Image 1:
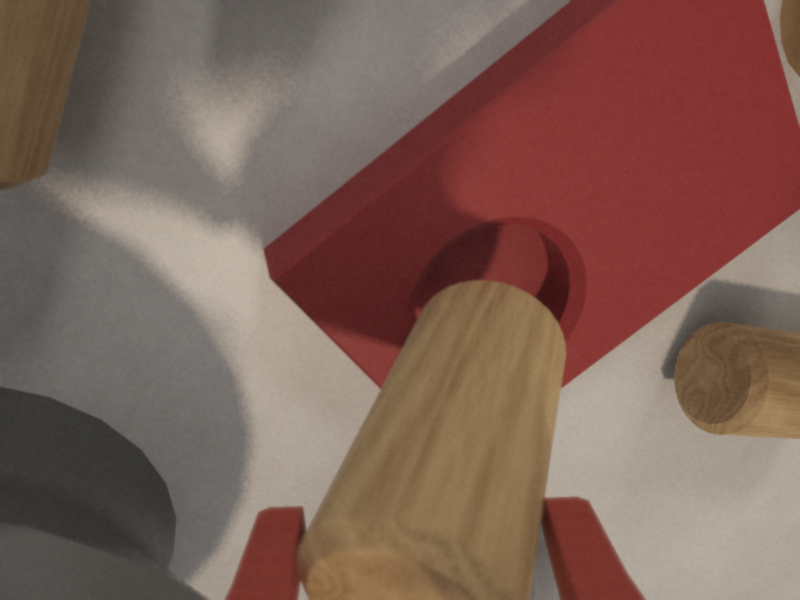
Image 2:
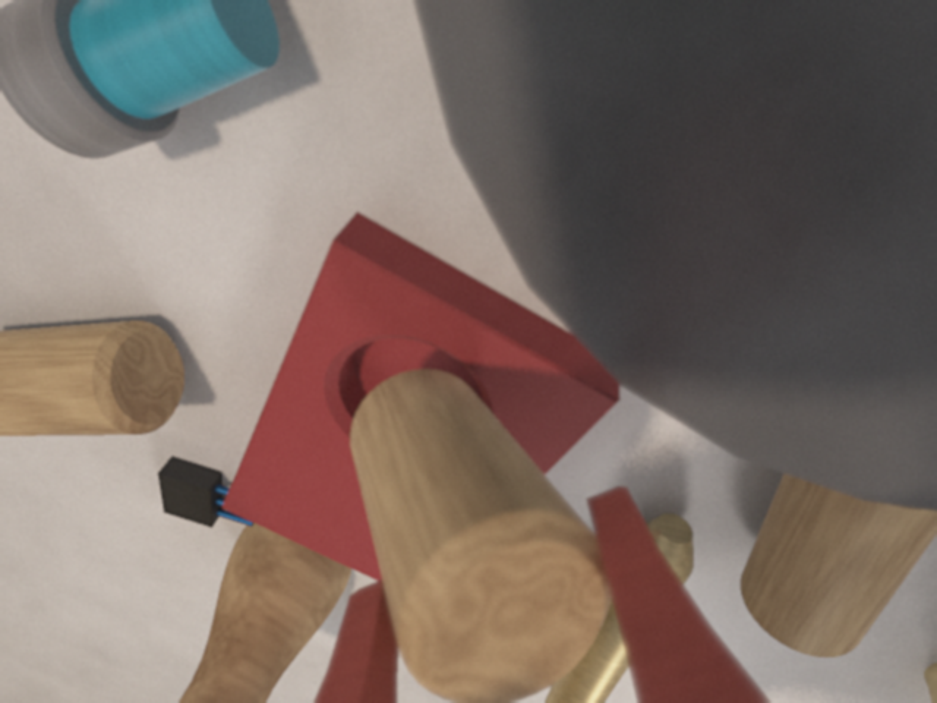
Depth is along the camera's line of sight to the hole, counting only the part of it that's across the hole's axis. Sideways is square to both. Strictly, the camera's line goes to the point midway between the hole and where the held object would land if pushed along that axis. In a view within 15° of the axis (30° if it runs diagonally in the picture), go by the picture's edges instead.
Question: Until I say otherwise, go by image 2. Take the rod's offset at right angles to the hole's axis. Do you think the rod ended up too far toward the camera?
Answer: Yes

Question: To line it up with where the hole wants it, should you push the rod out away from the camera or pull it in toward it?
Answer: Push out

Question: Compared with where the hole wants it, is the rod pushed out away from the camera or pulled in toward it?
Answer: Pulled in

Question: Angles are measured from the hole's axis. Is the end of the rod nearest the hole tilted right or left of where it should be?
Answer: left

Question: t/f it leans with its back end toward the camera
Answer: true

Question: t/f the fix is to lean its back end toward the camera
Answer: false

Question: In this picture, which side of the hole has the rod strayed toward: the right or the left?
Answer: It has strayed toward the right.
